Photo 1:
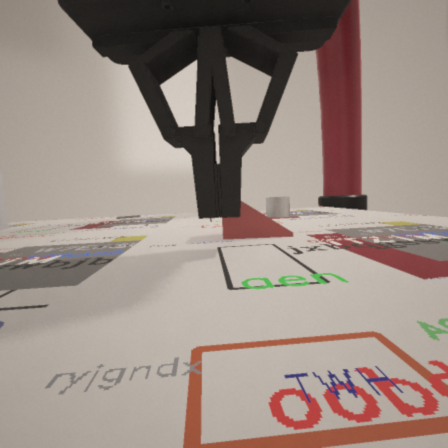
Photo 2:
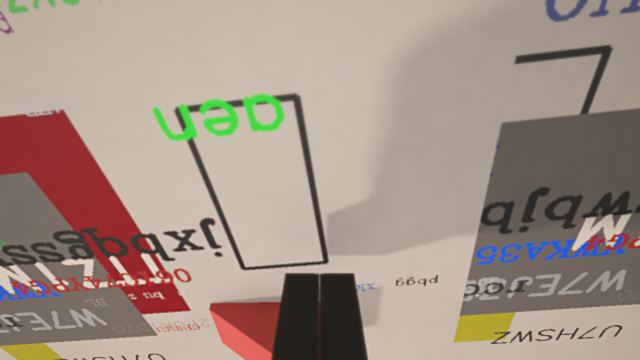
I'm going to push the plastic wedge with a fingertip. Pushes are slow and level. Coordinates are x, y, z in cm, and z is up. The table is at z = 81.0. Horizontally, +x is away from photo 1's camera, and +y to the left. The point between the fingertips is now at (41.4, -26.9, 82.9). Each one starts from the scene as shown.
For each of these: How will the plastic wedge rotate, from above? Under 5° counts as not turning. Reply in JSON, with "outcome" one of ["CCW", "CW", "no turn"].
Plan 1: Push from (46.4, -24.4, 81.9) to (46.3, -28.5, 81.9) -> {"outcome": "no turn"}
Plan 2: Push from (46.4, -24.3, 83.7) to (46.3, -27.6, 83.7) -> {"outcome": "no turn"}
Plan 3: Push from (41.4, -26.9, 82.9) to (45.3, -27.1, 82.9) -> {"outcome": "CW"}
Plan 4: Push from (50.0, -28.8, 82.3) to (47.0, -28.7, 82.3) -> {"outcome": "no turn"}
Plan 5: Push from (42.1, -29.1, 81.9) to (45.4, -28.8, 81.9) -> {"outcome": "no turn"}
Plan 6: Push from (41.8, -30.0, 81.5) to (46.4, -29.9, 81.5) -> {"outcome": "CCW"}
